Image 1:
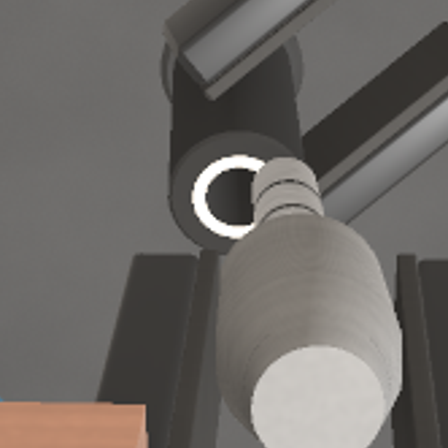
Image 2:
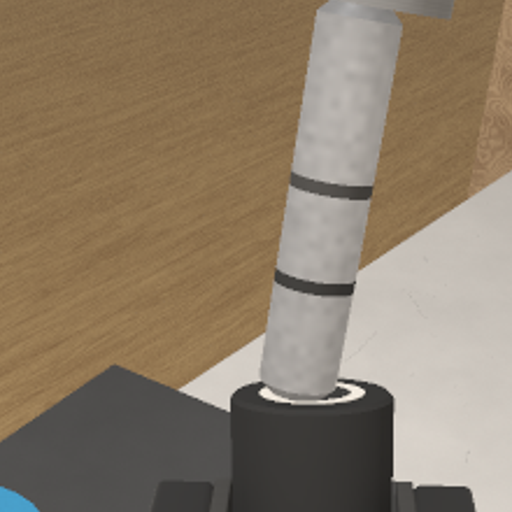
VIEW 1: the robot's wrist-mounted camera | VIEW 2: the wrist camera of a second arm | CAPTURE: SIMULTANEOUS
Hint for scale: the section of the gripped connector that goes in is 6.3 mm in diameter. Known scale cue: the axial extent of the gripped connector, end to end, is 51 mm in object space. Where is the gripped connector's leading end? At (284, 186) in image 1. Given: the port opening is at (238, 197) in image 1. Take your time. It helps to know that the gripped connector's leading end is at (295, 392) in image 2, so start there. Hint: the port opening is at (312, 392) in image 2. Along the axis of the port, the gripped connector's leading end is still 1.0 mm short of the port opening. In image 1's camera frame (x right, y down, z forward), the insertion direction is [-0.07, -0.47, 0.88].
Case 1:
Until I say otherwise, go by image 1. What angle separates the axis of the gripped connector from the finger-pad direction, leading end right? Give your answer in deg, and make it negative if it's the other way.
-4

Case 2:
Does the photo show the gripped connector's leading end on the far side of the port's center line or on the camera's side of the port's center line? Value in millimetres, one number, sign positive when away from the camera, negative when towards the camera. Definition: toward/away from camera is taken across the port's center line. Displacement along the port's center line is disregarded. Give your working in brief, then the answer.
Image 1: leading end at (284, 186), port at (238, 197)
Image 2: leading end at (295, 392), port at (312, 392)
Let g be the gap along the axis, d the offset away from image 1's camera, and s the offset to the right in image 1
s ≈ 4.5 mm
In image 1 it looks -0.9 mm out along the axis: 0.47 g + 0.88 d - 0.03 s = -0.9
In image 2 it looks 0.0 mm out along the axis: 0.98 g + 0.12 d - 0.18 s = 0.0
Solving: g = 1.0 mm, d = -1.4 mm
Final answer: -1.4

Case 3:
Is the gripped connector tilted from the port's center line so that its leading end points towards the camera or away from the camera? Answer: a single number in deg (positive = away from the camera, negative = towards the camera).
12
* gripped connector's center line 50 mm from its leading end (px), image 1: (317, 404)
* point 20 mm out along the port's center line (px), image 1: (244, 306)
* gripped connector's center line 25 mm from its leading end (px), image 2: (350, 75)
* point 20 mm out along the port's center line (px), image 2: (312, 150)
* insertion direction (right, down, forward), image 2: [0.00, 0.96, 0.27]
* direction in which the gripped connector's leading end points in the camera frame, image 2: [-0.16, 0.91, 0.37]
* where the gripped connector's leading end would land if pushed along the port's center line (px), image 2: (295, 404)
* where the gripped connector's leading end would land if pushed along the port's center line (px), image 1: (283, 181)

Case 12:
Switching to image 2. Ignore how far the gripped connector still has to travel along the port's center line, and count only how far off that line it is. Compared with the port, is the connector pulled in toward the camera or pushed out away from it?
Pulled in

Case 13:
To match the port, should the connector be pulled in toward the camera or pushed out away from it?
Pushed out
